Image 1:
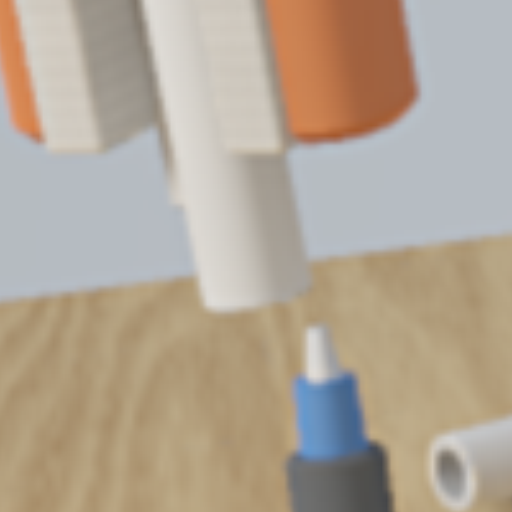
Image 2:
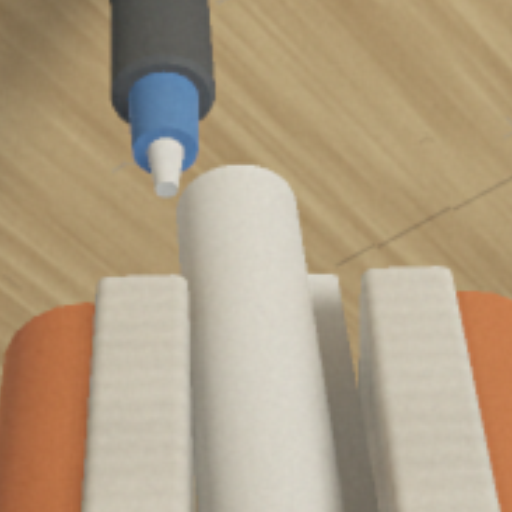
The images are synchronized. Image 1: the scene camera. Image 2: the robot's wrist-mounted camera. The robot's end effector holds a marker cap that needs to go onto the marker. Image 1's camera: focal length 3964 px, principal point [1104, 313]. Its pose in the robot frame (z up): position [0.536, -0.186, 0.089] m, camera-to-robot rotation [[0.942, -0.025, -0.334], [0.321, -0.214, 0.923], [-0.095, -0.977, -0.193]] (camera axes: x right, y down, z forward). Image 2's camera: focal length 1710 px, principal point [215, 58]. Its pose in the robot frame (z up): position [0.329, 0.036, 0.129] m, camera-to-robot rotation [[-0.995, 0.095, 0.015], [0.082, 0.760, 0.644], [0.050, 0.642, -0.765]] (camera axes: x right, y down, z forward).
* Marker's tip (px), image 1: [318, 328]
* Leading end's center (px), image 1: [259, 296]
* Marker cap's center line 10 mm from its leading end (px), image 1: [239, 197]
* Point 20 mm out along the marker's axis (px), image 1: [290, 123]
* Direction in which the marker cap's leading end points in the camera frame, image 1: [0.14, 0.96, 0.25]
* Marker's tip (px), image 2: [166, 189]
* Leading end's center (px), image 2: [236, 208]
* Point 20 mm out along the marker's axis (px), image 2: [173, 365]
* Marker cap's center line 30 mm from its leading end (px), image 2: [267, 479]
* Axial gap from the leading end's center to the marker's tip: 3.3 mm
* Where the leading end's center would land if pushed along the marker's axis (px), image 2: [234, 182]
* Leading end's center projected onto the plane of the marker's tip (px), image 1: [264, 329]
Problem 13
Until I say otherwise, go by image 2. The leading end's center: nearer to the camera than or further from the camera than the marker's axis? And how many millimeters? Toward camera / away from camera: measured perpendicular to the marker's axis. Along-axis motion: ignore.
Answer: Nearer, 0.3 mm
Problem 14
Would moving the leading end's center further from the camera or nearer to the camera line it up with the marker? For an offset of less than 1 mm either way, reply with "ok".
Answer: ok
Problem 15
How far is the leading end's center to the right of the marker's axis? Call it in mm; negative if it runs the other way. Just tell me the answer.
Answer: 6.0
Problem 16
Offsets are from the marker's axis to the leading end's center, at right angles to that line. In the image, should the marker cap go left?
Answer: Yes
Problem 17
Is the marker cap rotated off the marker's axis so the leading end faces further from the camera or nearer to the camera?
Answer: Further
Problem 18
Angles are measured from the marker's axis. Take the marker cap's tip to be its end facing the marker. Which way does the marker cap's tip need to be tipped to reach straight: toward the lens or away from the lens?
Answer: Toward the lens, by 4.1°.
